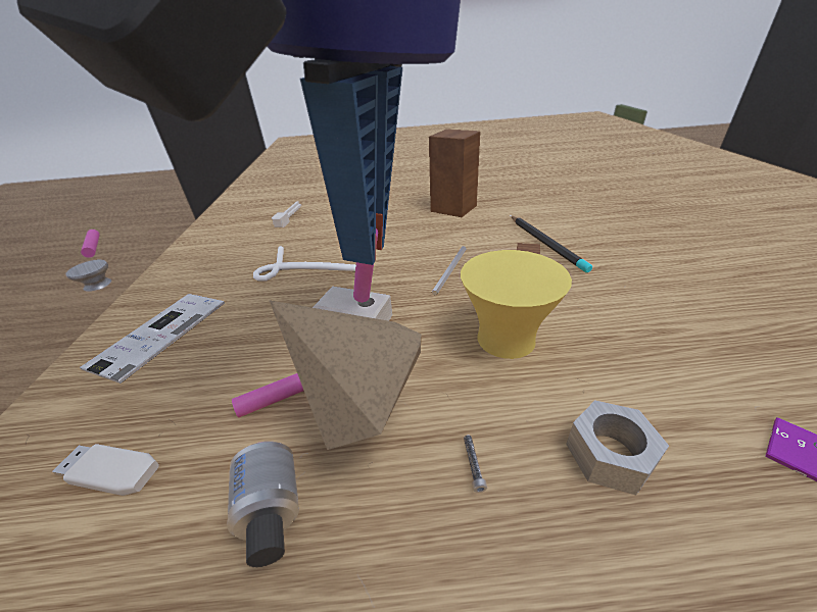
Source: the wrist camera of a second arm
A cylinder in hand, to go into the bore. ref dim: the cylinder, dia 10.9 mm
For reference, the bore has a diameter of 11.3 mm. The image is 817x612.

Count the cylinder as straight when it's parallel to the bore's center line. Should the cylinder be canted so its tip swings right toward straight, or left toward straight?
Right

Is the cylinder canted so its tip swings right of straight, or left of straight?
Left

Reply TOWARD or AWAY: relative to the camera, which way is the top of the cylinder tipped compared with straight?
TOWARD

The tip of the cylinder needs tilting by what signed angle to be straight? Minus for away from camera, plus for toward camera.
+16.1°

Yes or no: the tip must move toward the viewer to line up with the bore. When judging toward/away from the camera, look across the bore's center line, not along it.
Yes

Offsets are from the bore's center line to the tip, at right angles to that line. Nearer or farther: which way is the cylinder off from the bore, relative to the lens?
Farther

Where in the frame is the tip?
(361, 296)

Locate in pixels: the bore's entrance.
(366, 302)

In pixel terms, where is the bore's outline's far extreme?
(365, 297)

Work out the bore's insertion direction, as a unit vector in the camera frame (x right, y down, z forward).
[0.06, 0.81, 0.59]

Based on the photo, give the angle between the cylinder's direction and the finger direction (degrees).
13.7 degrees

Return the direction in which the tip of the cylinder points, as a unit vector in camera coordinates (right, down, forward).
[-0.17, 0.63, 0.75]

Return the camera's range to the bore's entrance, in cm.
24.8 cm

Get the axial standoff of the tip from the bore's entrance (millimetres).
4.0 mm

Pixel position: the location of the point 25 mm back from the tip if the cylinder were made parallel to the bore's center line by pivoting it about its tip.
(356, 263)
